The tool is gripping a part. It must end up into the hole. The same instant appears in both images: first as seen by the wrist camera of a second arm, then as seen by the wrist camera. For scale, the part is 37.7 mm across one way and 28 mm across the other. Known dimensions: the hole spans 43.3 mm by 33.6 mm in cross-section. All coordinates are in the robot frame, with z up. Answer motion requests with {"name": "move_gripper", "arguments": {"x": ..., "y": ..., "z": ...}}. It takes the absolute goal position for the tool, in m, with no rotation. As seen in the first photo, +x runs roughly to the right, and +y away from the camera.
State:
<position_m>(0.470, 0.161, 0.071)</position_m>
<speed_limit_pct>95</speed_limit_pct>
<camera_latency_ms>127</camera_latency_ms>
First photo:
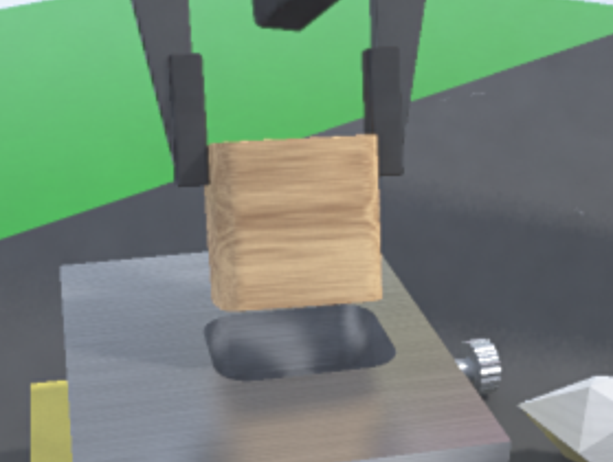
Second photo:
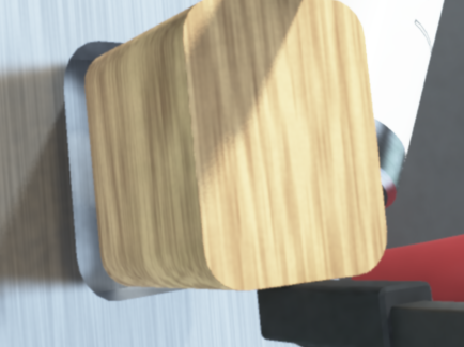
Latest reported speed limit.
95%
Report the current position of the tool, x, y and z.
(0.470, 0.161, 0.071)
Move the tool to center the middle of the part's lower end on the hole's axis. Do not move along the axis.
{"name": "move_gripper", "arguments": {"x": 0.471, "y": 0.158, "z": 0.071}}
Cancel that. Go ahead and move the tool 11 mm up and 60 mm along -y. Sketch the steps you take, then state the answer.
Now at (0.470, 0.161, 0.071)
Move by (0.000, -0.060, 0.011)
x: 0.470 + 0.000 = 0.470
y: 0.161 - 0.060 = 0.101
z: 0.071 + 0.011 = 0.082
So: {"name": "move_gripper", "arguments": {"x": 0.470, "y": 0.101, "z": 0.082}}
